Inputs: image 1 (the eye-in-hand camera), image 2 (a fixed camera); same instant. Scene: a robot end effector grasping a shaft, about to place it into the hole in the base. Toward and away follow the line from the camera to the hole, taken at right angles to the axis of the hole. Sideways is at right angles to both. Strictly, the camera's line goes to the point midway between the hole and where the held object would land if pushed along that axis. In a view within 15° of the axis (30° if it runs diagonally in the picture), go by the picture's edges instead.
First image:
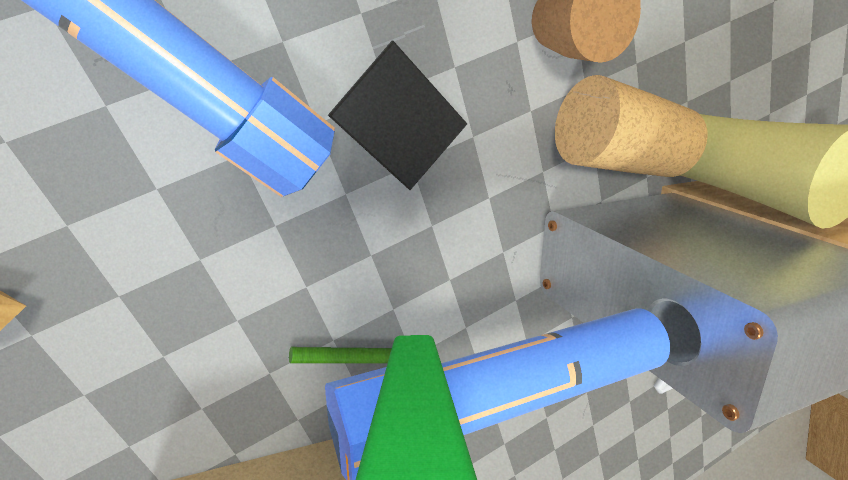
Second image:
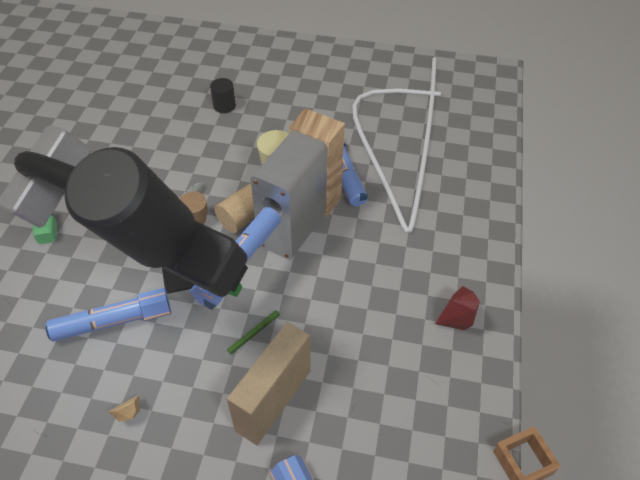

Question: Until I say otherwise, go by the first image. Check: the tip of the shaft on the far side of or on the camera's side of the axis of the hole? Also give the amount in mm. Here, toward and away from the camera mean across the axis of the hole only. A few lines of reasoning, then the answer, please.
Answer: The first image: tip at (649, 336), hole at (671, 332)
The second image: tip at (273, 214), hole at (272, 206)
Let g be the gap along the axis, d the offset away from the first image's camera, and s the offset downward in the first image
s ≈ -0.5 mm
In the first image it looks 6.0 mm out along the axis: 0.72 g + 0.7 d = 6.0
In the second image it looks 4.4 mm across the axis (right is positive): 0.94 d + 0.35 s = 4.4
Solving: g = 3.6 mm, d = 4.9 mm
Final answer: far side, 4.9 mm
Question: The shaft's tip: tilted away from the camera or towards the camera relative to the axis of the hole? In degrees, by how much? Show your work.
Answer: If it were straight, the shaft would be seen about 48° from end-on
It's seen about 47° from end-on
Its tail end leans 48 - 47 = 1° towards the camera, so its tip points away from the camera
Final answer: away, 1°
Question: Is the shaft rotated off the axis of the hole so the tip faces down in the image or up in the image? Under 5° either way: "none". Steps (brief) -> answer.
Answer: Tip at (649, 336)
50 mm back along its center line: (508, 380)
If it were straight, that would be at (506, 377)
The difference has a component of 3.4 px down in the image
At about 3.99 px/mm, that's 3.4 / 3.99 = 0.9 mm
Its tail end leans asin(0.9 / 50) = 1° that way, so its tip points up in the image
Final answer: none
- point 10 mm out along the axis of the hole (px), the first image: (645, 339)
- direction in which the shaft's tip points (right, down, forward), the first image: [0.91, -0.16, 0.38]
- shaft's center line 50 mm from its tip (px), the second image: (238, 255)
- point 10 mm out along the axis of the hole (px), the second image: (265, 214)
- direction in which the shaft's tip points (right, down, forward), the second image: [0.49, -0.67, 0.56]
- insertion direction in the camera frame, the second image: [0.49, -0.68, 0.54]
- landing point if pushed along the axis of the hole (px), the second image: (275, 211)
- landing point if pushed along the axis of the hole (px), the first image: (658, 333)
